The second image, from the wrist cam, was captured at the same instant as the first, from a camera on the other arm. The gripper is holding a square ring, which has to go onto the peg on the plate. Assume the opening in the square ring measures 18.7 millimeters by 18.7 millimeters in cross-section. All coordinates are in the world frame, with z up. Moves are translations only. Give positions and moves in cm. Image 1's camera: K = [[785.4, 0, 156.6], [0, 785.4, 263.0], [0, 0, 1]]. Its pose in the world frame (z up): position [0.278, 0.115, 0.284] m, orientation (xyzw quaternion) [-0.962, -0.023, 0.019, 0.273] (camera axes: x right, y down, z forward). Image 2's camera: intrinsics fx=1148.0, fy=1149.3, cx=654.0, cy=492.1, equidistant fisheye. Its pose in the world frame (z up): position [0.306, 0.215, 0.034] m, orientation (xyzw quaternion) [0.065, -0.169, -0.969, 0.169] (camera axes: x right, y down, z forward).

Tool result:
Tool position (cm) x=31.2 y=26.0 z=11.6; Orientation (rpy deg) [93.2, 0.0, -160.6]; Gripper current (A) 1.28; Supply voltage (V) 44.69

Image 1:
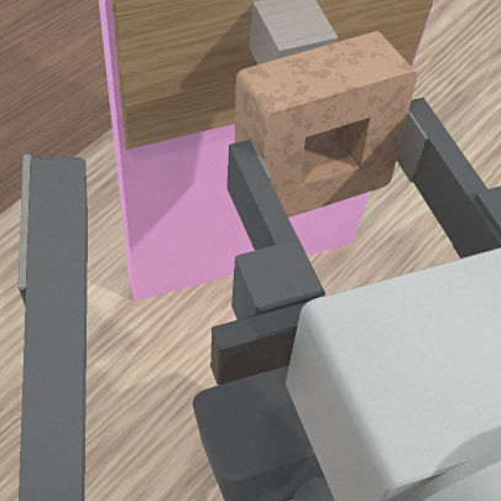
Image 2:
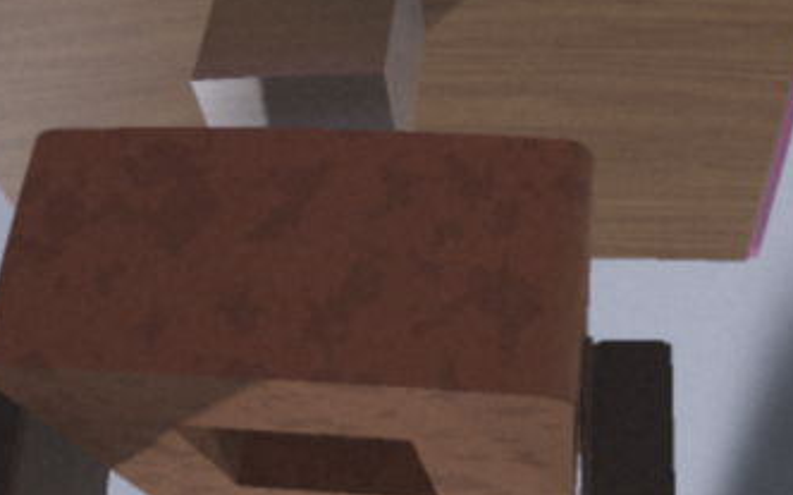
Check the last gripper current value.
1.28 A
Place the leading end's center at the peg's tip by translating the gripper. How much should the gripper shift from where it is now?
x=0.1 y=1.5 z=0.2
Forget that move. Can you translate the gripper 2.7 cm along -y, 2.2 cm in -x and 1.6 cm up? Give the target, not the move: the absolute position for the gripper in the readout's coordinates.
x=29.0 y=23.3 z=13.2
